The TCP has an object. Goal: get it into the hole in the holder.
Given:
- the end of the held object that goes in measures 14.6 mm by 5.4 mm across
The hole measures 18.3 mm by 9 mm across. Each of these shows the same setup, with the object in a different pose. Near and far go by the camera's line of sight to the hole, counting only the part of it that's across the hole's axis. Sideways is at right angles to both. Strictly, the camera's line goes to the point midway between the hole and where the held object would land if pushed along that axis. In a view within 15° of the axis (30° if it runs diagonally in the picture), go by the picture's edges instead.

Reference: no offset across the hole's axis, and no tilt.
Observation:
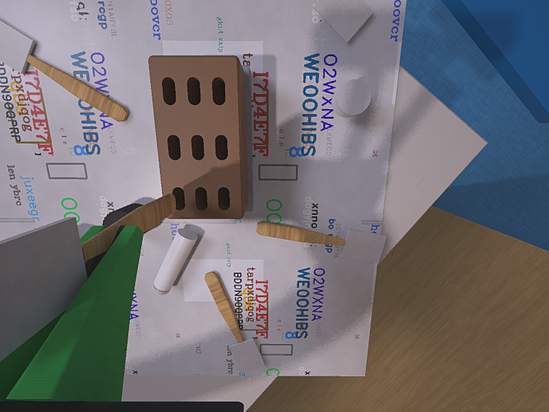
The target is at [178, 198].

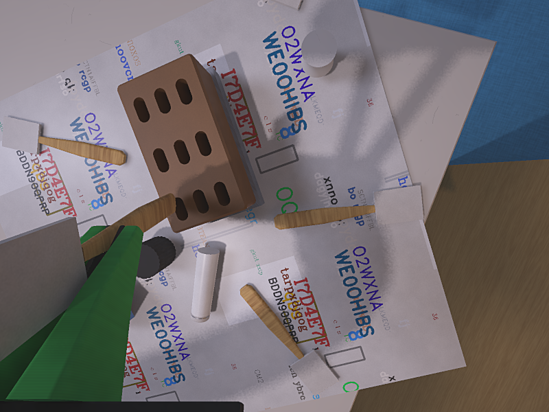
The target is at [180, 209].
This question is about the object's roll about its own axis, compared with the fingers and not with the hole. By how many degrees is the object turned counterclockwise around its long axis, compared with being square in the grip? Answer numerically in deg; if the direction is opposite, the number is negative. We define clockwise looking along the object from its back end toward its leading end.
0.0
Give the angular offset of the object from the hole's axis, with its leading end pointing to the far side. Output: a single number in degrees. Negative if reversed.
+4.3
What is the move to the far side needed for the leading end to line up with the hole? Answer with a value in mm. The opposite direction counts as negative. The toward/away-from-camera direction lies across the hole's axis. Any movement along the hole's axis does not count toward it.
-1
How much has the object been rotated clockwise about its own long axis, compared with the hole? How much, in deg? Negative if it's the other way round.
+20.0
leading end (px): [173, 202]
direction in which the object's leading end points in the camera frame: [0.00, -0.23, 0.97]
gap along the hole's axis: 6 mm

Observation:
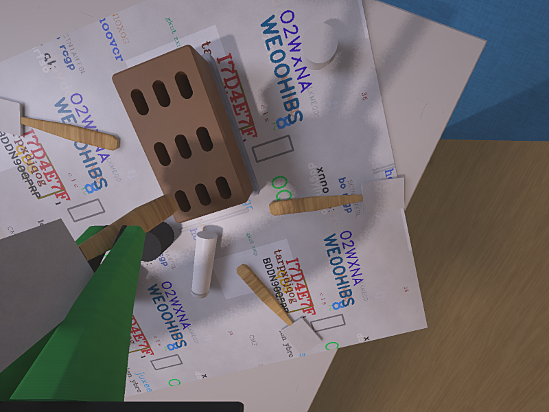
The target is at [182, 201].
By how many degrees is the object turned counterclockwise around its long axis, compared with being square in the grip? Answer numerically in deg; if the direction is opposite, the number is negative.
+21.2
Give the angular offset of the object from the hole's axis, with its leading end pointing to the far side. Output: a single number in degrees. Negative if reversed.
+2.6
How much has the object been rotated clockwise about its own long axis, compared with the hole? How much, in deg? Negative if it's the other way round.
-2.9
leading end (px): [173, 202]
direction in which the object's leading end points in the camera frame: [0.00, -0.23, 0.97]
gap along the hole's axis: 15 mm

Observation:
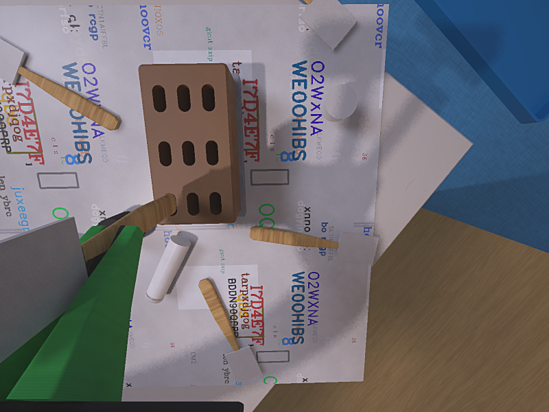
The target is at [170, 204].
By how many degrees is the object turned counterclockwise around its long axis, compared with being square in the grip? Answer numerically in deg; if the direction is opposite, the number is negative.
+2.2
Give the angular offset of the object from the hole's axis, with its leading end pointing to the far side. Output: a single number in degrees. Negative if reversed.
-1.9
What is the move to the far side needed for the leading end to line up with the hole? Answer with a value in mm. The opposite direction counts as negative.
+8
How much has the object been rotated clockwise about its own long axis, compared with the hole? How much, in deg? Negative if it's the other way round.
-1.0
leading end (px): [173, 202]
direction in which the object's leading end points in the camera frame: [0.00, -0.23, 0.97]
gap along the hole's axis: 10 mm

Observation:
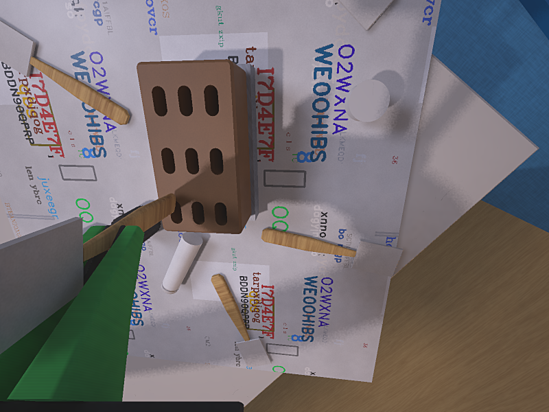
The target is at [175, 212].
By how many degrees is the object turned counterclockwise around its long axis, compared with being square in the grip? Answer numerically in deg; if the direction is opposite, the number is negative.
-9.4
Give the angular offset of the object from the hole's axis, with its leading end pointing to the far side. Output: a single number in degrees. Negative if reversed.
+8.9
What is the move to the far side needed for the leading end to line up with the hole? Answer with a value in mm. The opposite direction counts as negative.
+5
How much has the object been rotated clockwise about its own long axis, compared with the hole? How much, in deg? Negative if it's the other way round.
+9.4
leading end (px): [173, 202]
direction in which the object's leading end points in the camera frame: [0.00, -0.23, 0.97]
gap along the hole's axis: 2 mm

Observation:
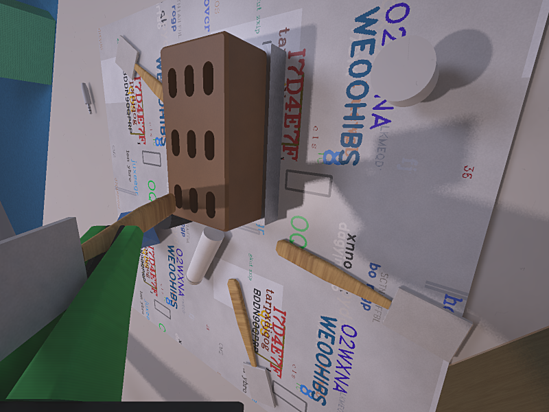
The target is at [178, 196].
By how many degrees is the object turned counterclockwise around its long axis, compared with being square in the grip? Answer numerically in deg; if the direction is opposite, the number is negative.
0.0
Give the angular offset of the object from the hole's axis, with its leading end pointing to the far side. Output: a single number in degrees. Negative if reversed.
+33.8
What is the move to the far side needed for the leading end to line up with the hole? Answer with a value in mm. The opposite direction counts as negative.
-1
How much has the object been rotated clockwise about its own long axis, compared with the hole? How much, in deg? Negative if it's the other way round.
-3.0
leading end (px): [173, 202]
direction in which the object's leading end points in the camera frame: [0.00, -0.23, 0.97]
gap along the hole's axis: 4 mm

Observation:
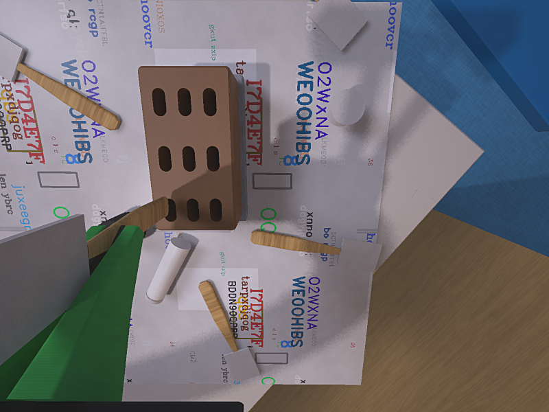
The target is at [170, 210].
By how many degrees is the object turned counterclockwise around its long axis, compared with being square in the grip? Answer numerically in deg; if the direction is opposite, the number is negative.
-2.9
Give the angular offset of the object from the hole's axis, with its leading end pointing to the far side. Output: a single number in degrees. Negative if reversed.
+5.1
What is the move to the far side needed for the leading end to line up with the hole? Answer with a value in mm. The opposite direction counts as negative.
+3
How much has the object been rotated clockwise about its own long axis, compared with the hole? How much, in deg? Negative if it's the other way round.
+2.9
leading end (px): [166, 205]
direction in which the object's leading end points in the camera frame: [-0.08, -0.20, 0.98]
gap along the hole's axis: 6 mm

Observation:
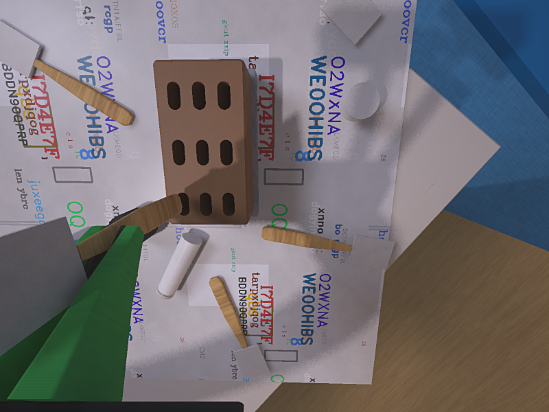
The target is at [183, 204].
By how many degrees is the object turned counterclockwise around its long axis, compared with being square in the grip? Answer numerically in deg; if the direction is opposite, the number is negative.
+8.8
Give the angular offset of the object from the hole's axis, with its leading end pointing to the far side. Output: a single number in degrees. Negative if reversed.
-1.9
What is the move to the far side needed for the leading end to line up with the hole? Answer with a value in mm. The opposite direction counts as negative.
+2
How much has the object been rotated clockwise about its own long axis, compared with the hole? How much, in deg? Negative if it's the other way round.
-8.8
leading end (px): [179, 202]
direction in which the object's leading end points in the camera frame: [0.06, -0.23, 0.97]
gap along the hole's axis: 8 mm
